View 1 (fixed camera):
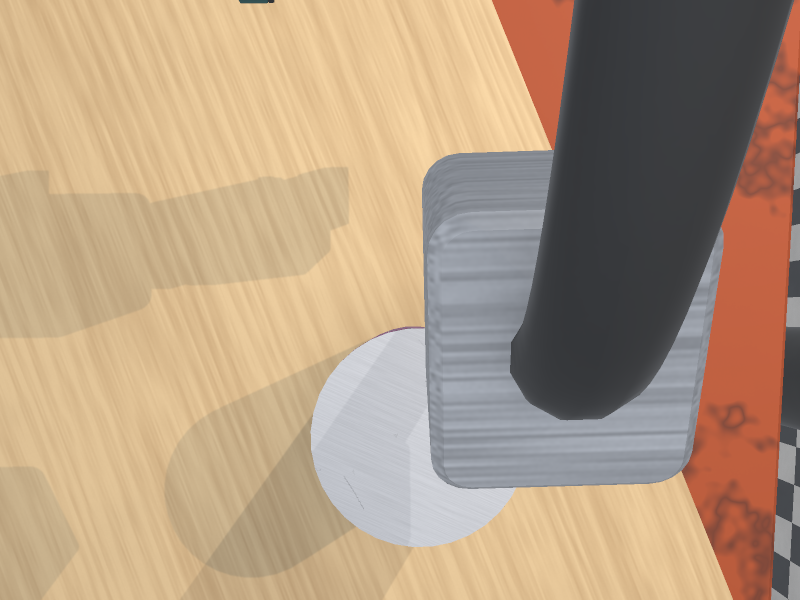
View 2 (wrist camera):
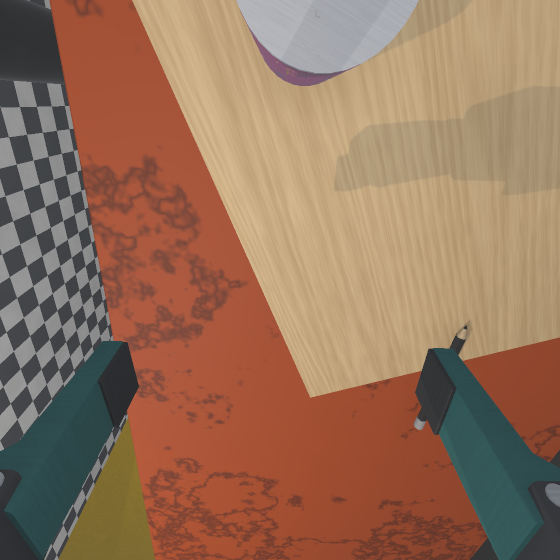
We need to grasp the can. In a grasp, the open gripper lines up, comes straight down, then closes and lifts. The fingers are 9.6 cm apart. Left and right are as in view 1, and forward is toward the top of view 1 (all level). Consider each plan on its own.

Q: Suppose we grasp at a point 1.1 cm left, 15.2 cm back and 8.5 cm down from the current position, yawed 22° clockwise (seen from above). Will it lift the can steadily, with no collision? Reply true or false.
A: false

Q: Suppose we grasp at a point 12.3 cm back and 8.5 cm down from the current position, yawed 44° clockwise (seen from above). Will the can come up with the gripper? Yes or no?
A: Yes

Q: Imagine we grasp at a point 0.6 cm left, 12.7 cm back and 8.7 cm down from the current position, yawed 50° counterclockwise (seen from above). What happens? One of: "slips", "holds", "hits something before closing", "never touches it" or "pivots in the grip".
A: holds

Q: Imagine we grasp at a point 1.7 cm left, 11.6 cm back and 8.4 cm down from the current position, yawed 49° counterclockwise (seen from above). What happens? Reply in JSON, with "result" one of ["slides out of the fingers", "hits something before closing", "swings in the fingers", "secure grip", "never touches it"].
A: {"result": "secure grip"}

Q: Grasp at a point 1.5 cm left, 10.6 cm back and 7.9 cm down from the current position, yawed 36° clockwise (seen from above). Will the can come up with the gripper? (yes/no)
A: yes

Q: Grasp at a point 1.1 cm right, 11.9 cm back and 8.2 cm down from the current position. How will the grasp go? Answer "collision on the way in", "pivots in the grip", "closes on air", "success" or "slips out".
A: collision on the way in

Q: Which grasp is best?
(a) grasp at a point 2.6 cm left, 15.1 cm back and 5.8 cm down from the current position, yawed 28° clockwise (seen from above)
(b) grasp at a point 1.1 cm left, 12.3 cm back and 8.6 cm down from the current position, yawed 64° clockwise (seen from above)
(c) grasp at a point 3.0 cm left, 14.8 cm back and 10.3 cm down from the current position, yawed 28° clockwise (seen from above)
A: (b)

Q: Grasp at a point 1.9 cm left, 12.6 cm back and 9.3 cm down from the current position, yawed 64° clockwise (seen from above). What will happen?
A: It's held firmly, and lifts cleanly.

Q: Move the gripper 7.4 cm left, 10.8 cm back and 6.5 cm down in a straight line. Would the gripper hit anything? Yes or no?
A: Yes

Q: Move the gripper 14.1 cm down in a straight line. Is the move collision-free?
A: No

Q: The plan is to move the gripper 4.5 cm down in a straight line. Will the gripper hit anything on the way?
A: No

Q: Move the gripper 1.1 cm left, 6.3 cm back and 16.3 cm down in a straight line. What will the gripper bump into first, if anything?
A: The can
